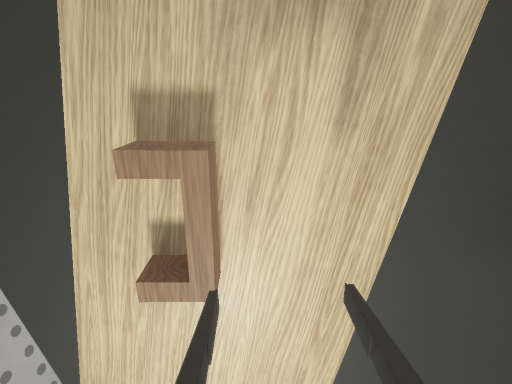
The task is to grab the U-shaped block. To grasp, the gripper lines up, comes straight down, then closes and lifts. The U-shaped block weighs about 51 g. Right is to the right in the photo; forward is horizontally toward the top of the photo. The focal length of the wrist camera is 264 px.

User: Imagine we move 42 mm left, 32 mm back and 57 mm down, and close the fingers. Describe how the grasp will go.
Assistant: A finger hits the U-shaped block on the way in.
